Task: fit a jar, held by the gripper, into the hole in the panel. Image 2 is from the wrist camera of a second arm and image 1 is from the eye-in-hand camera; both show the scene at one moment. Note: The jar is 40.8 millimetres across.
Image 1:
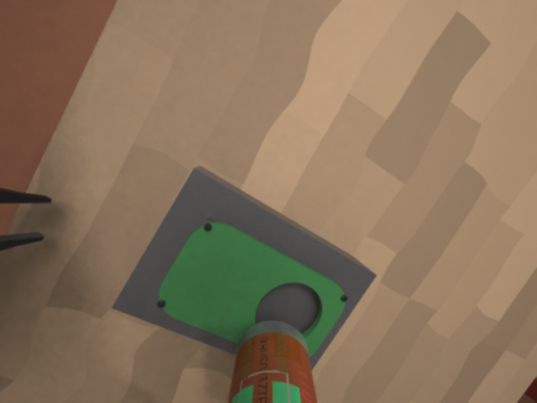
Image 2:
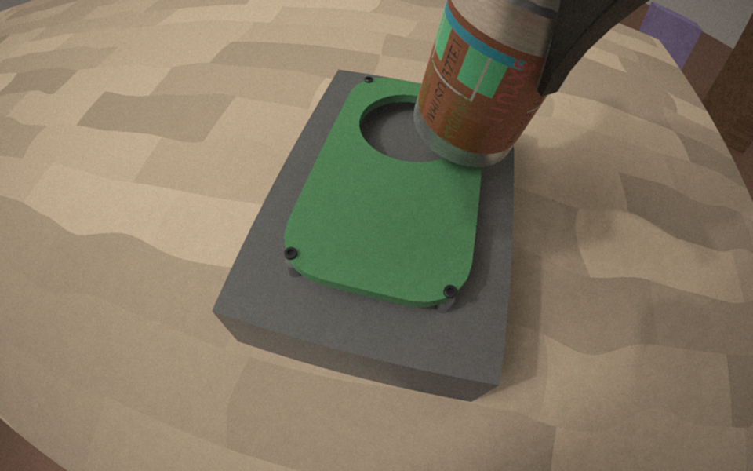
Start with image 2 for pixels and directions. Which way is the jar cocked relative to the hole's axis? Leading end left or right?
Left
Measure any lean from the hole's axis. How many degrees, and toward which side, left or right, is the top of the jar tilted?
6.5 degrees, right
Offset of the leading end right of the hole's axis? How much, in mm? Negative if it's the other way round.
20.4
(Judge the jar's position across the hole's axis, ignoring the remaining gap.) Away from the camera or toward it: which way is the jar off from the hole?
toward
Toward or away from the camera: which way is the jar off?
Toward the camera
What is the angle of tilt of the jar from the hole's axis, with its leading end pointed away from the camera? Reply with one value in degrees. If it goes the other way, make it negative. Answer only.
8.9
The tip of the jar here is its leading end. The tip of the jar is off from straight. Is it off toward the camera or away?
away
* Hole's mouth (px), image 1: (289, 314)
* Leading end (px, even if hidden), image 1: (272, 348)
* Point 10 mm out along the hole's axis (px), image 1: (294, 326)
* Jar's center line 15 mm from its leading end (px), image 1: (272, 371)
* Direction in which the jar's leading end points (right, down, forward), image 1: [0.01, -0.21, 0.98]
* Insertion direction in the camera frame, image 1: [-0.18, -0.19, 0.96]
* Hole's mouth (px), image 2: (411, 125)
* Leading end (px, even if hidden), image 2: (463, 126)
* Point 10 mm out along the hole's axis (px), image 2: (414, 105)
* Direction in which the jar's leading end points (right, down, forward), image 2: [-0.11, 0.40, 0.91]
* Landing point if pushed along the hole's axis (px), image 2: (460, 137)
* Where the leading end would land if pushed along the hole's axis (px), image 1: (270, 340)
